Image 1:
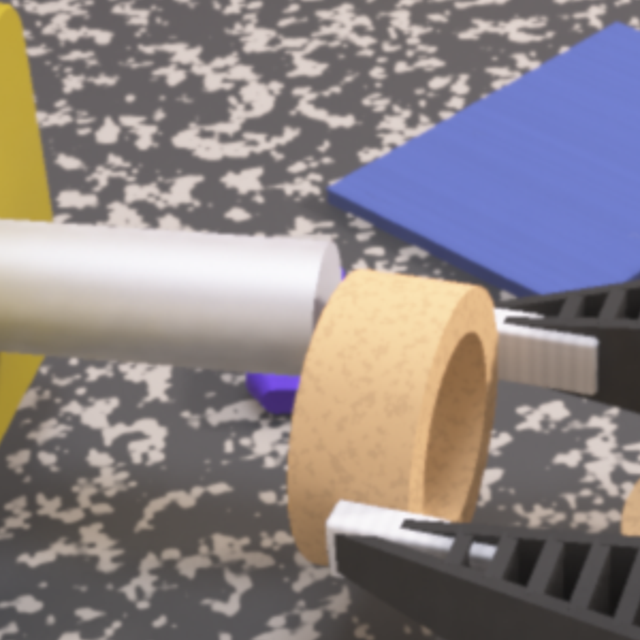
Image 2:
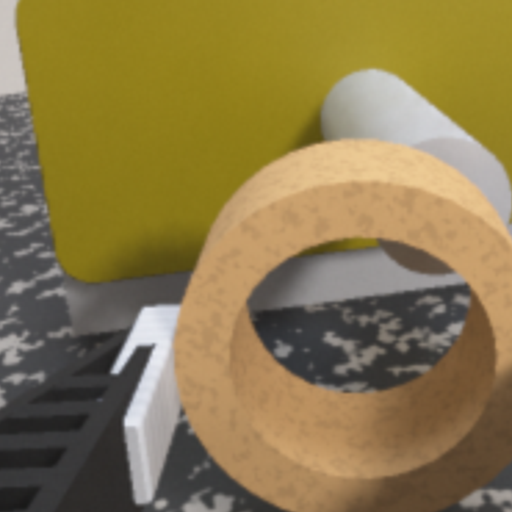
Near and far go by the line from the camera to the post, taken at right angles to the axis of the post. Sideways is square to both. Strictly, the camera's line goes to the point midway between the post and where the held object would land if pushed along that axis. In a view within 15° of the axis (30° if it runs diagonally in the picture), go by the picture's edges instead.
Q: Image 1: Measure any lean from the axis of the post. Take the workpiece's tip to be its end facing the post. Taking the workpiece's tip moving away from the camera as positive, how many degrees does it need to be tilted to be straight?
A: -7°

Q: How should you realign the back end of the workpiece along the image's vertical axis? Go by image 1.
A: Tilt it up

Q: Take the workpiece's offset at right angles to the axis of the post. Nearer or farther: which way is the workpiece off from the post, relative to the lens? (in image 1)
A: Nearer

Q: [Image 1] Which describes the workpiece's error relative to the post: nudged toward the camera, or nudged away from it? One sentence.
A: It's nudged toward the camera.

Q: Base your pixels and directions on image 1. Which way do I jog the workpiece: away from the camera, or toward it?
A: away

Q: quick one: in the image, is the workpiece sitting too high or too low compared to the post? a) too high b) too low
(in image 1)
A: b
